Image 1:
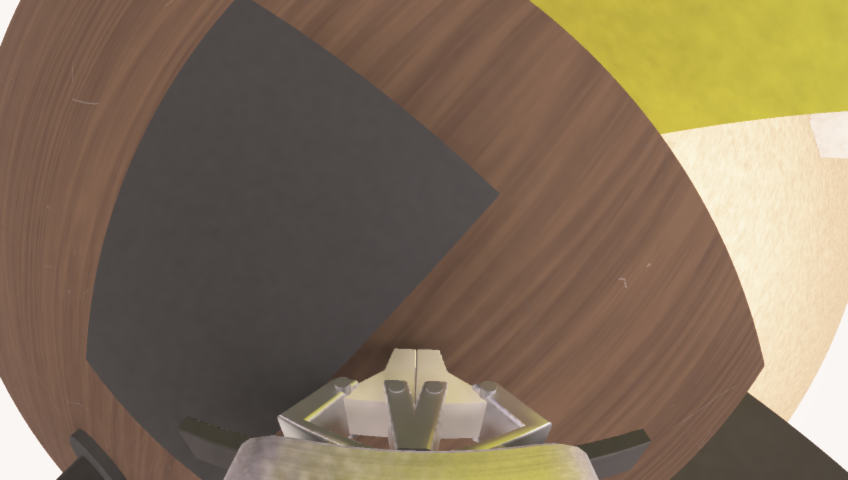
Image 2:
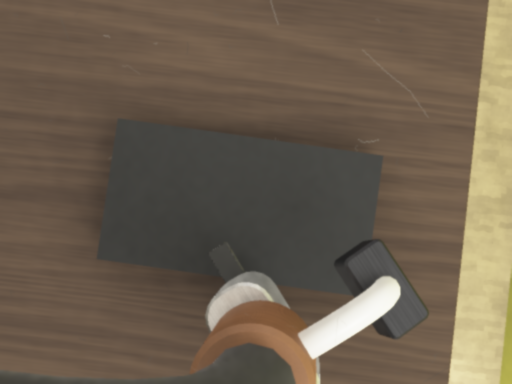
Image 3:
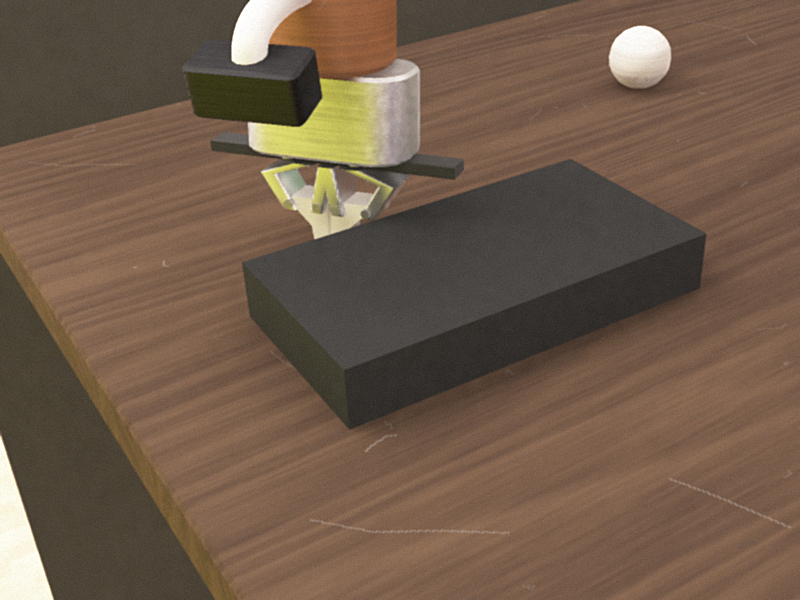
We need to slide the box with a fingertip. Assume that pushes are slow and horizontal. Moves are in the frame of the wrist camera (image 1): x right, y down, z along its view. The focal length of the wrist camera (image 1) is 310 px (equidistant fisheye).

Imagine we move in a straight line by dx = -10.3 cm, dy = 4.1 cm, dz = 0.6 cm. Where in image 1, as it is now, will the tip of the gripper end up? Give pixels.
(206, 415)

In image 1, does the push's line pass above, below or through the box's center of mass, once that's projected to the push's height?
Below it

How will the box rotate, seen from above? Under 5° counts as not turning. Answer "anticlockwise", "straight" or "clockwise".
clockwise
